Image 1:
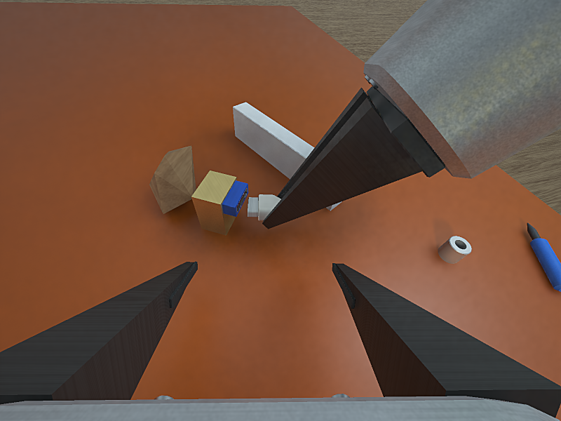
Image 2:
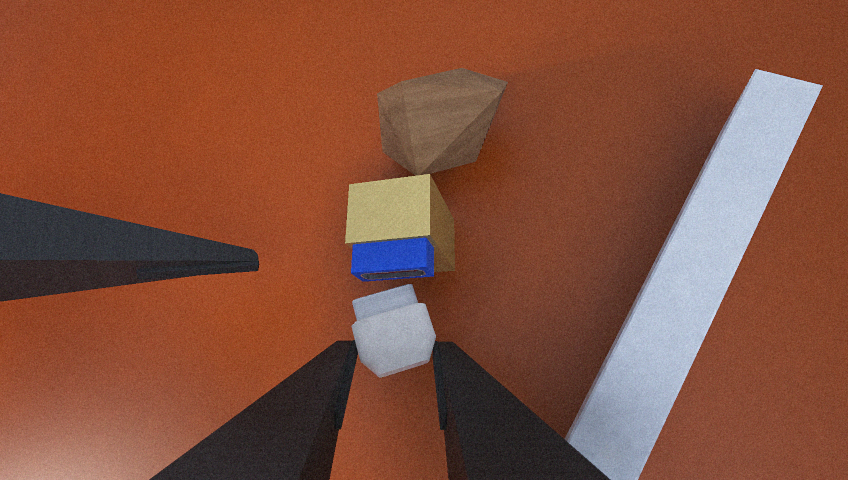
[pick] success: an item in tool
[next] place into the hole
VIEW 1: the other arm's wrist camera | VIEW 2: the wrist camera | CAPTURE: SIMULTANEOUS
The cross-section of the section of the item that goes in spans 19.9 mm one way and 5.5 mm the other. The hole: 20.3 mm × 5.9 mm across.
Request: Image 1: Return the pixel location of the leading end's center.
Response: (248, 206)
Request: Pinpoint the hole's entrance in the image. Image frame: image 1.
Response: (242, 199)
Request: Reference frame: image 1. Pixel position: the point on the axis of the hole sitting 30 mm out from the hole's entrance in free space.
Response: (282, 210)
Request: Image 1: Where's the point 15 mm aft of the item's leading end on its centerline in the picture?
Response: (268, 207)
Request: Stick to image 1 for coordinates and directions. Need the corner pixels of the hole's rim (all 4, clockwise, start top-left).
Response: (246, 187), (247, 192), (237, 212), (236, 207)
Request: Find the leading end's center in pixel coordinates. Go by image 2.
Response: (382, 293)
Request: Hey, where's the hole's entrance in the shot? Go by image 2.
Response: (392, 274)
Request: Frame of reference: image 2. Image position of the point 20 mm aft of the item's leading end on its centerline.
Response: (400, 354)
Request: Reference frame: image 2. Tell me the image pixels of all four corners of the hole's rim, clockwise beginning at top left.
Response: (359, 274), (420, 269), (425, 274), (366, 279)
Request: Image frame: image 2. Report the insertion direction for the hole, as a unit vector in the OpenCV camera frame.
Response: [0.00, -0.93, 0.36]
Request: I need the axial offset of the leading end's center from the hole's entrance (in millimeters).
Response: 5.8 mm
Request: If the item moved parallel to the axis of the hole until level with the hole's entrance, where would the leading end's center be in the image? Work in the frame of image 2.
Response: (383, 276)
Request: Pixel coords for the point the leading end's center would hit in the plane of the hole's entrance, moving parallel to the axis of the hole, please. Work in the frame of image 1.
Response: (240, 204)
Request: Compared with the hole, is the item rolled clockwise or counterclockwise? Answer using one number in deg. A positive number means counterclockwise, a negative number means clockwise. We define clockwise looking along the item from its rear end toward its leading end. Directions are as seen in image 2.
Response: -17.6
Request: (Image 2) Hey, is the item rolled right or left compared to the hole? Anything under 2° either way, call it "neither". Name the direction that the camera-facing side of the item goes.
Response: right
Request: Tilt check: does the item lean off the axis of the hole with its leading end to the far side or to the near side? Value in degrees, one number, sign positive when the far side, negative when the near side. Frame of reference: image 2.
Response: 4.6
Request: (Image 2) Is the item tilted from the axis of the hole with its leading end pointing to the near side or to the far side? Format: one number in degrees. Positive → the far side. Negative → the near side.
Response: 4.6
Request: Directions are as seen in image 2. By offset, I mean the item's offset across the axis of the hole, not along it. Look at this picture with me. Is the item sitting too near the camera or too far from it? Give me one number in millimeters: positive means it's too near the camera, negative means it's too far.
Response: -2.5 mm
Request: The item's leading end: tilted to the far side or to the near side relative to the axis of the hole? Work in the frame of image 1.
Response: near side
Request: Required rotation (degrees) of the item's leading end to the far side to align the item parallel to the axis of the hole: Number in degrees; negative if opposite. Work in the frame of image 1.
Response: 12.6
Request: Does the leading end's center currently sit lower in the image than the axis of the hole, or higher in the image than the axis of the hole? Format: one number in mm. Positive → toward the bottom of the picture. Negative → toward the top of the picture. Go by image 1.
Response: 3.8
